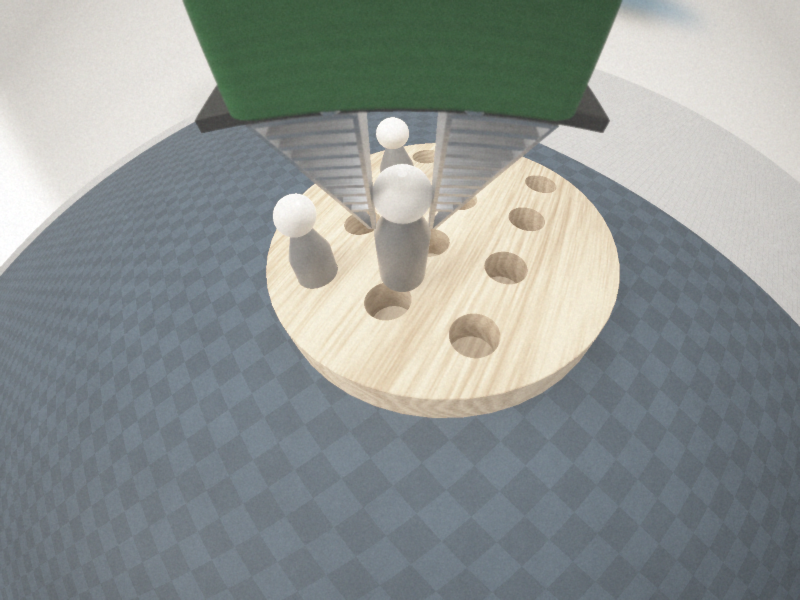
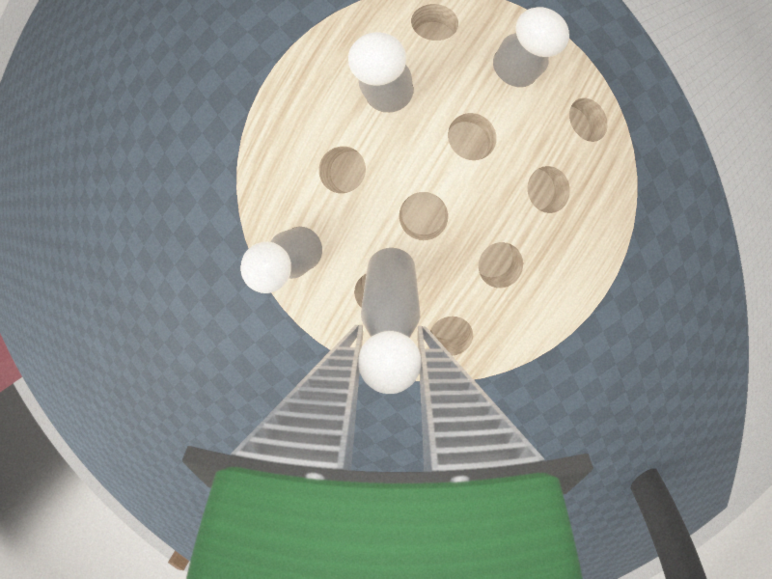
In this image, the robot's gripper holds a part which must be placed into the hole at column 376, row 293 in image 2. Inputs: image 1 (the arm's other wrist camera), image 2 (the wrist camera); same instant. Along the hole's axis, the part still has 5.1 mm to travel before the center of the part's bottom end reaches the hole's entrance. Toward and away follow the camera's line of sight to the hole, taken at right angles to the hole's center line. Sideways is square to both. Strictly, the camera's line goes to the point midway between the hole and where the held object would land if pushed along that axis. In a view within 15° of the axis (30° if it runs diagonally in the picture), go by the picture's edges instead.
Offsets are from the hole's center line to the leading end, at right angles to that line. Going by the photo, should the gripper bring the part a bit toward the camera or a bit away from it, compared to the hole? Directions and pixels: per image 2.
A bit away from the camera, 18.0 mm.

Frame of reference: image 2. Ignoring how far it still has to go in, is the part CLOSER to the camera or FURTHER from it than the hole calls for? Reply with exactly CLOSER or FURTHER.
CLOSER

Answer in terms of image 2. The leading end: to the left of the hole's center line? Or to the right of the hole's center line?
Right

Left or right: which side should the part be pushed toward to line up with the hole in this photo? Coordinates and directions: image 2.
left

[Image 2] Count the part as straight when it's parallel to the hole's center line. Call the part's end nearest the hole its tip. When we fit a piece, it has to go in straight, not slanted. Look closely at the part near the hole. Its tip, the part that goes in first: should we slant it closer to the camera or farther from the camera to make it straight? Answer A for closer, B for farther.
B

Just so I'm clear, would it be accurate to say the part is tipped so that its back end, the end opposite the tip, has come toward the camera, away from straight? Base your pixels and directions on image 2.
No

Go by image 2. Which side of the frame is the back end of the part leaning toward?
Right

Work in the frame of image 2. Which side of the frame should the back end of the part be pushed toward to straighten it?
Left
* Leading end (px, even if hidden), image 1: (402, 271)
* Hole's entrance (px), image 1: (387, 300)
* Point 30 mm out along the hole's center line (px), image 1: (379, 261)
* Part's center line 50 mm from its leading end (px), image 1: (402, 219)
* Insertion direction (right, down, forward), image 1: [0.09, 0.61, 0.79]
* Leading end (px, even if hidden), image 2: (391, 268)
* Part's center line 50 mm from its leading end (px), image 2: (390, 331)
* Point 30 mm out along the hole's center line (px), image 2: (368, 313)
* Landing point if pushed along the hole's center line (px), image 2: (392, 266)
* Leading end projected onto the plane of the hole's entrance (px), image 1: (403, 277)

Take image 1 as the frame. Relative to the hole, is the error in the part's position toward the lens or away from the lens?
Away from the lens

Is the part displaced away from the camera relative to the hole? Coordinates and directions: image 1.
Yes
